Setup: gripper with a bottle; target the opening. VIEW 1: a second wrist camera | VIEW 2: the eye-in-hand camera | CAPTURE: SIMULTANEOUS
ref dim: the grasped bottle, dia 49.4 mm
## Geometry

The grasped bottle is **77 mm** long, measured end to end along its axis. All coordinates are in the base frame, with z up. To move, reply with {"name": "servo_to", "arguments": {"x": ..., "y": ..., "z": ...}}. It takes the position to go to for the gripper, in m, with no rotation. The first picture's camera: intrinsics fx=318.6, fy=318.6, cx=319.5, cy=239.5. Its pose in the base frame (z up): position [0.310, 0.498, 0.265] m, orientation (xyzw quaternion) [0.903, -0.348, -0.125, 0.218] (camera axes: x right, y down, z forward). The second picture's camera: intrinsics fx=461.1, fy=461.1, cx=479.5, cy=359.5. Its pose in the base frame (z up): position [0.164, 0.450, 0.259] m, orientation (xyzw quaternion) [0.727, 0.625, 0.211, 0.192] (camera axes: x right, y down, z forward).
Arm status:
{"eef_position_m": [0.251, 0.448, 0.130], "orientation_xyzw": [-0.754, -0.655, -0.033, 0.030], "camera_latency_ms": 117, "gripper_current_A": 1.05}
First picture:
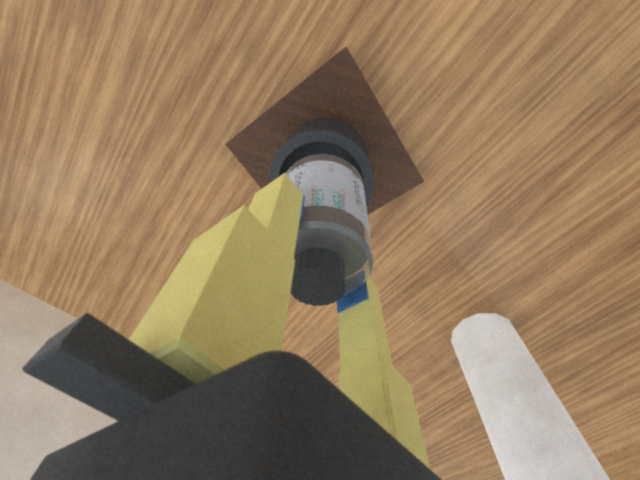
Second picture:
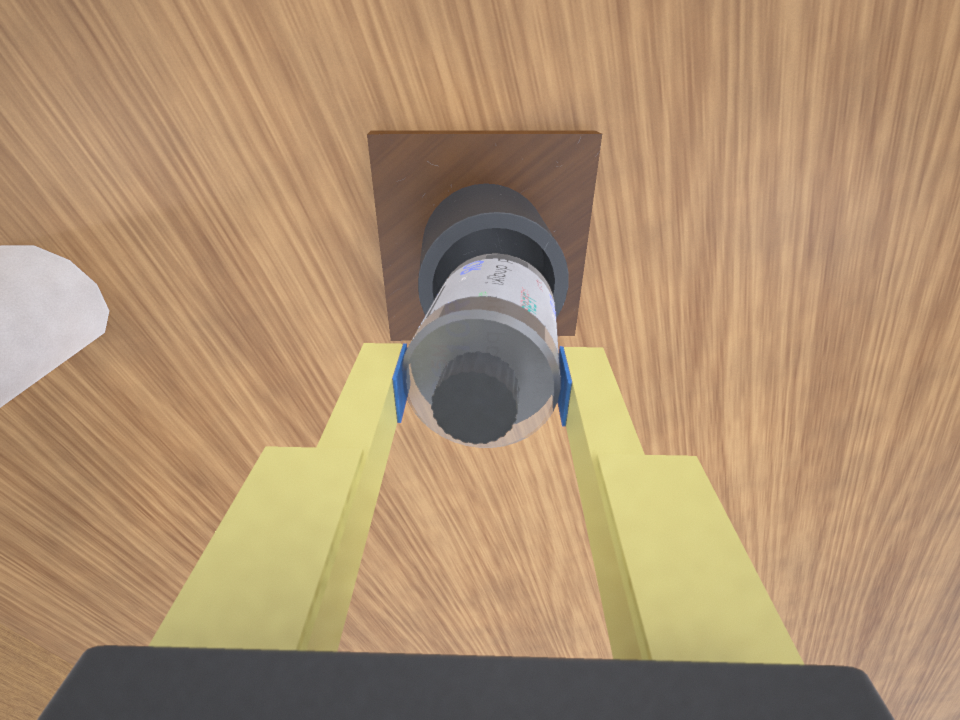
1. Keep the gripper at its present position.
{"name": "servo_to", "arguments": {"x": 0.251, "y": 0.448, "z": 0.130}}
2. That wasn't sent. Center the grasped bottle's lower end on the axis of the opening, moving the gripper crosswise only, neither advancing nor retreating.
{"name": "servo_to", "arguments": {"x": 0.248, "y": 0.449, "z": 0.130}}
